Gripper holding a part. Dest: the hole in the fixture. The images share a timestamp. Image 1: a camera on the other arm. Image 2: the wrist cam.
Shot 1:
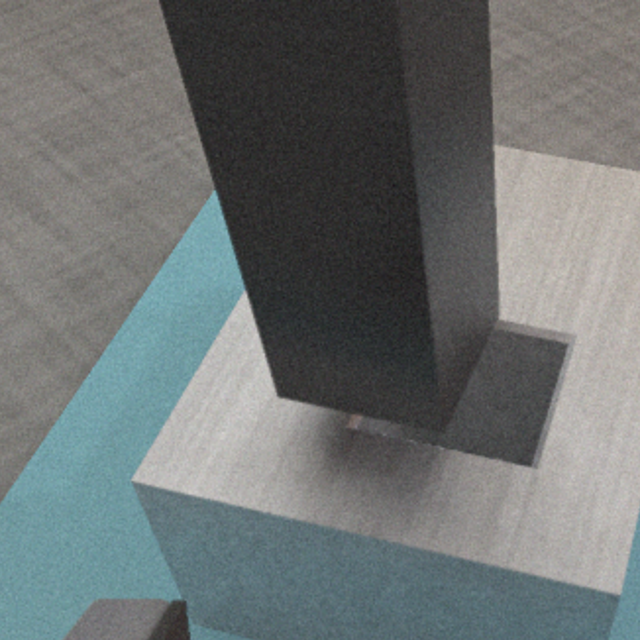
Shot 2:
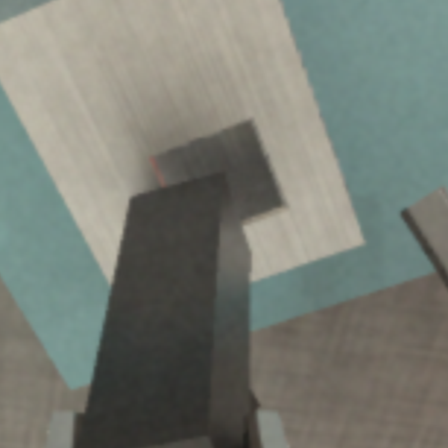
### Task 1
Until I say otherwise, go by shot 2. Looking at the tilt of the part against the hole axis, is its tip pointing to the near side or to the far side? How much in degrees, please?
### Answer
1.2° to the near side

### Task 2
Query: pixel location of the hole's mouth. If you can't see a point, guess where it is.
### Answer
[220, 183]

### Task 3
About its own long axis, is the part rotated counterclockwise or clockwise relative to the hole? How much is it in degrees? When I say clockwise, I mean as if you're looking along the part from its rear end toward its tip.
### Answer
3.6° clockwise

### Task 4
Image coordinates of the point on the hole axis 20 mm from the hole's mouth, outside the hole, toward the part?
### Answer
[223, 225]

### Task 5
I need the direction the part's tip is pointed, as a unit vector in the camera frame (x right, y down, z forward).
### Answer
[0.08, -0.59, 0.81]

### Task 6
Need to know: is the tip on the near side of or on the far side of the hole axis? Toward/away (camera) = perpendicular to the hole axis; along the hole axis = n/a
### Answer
Far side

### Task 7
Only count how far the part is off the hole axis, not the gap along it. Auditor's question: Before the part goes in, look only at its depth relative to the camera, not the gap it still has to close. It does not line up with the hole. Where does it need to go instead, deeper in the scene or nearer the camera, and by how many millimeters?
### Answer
Nearer the camera, 7.3 mm

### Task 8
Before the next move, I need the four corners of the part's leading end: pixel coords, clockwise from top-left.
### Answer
[130, 196], [223, 171], [251, 251], [162, 273]

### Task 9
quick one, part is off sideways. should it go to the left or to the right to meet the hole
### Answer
to the right

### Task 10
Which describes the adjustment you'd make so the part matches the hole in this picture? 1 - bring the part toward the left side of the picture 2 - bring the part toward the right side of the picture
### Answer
2

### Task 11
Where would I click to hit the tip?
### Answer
[191, 224]

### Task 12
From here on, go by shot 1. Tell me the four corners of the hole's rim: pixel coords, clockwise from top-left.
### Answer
[409, 305], [569, 338], [531, 462], [355, 423]

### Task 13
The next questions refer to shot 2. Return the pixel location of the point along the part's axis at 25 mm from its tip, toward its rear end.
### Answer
[185, 282]

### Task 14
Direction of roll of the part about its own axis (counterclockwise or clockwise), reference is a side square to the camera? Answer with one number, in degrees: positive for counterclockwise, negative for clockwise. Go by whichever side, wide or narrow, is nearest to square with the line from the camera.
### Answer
23.3

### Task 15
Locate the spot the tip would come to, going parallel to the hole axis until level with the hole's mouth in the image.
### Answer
[191, 211]

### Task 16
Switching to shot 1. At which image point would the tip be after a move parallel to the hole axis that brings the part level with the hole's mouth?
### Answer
[394, 387]

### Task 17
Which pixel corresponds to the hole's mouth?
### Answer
[466, 379]

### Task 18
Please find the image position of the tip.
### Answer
[392, 355]

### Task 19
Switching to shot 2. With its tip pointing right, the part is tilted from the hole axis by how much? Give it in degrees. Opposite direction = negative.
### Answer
4.1

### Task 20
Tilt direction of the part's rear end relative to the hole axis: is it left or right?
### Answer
Left

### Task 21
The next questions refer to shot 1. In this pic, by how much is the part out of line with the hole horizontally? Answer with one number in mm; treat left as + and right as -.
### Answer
+10.4 mm

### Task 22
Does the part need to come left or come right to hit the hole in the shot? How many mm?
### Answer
Right, 10.4 mm
